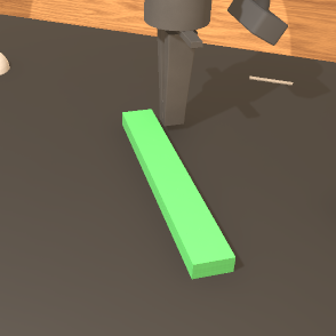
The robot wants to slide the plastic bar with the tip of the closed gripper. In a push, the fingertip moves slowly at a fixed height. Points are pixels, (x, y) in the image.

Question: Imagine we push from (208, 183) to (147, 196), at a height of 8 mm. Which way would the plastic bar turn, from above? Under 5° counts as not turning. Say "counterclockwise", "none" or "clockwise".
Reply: clockwise
